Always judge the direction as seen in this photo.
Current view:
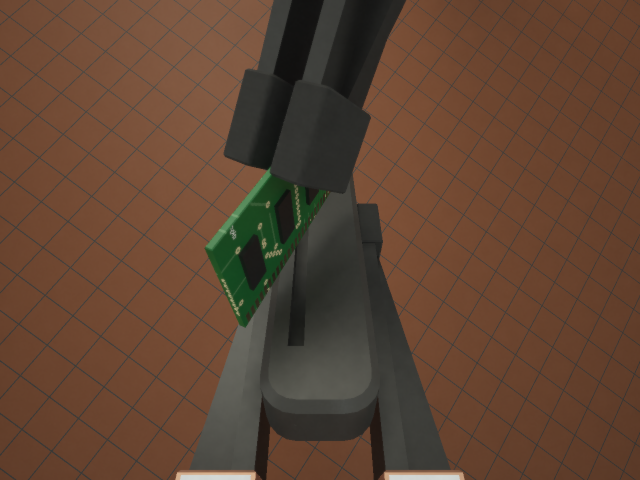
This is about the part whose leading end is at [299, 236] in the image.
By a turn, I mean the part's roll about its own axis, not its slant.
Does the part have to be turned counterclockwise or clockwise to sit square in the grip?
clockwise
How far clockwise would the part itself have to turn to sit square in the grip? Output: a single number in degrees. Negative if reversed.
10.4
